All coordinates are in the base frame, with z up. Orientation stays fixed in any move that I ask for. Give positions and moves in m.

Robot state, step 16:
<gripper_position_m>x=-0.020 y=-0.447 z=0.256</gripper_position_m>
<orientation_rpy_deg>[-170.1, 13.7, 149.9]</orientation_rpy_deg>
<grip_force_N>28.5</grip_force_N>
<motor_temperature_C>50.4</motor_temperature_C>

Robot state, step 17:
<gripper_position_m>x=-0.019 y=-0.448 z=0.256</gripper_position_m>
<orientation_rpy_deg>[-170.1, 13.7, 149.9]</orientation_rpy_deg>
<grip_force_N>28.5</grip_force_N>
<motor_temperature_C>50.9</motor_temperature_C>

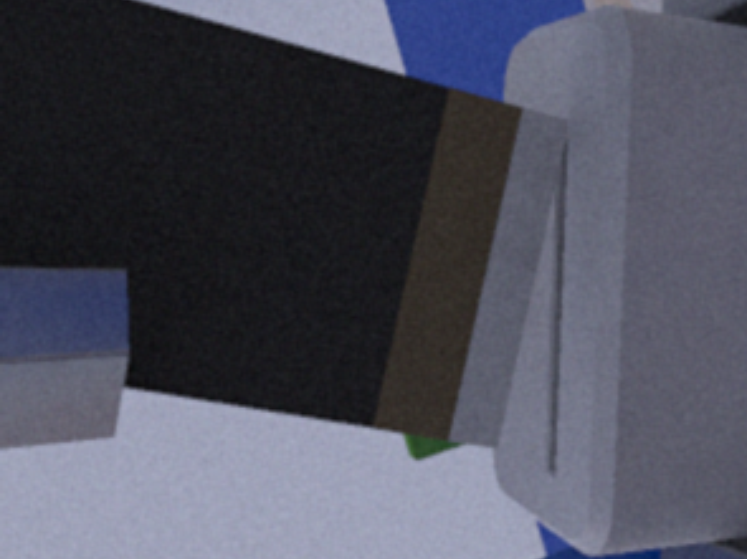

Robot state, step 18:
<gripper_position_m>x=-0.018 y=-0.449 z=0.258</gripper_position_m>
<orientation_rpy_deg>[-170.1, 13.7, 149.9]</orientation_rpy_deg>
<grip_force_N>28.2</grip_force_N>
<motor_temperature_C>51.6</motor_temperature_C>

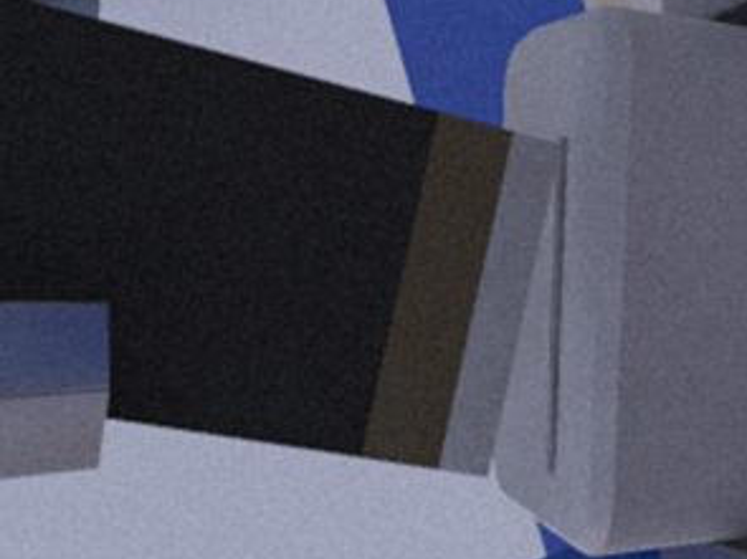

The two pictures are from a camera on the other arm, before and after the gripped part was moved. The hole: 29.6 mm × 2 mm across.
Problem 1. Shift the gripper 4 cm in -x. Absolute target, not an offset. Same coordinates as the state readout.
x=-0.058 y=-0.449 z=0.258
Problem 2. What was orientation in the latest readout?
[-170.1, 13.7, 149.9]
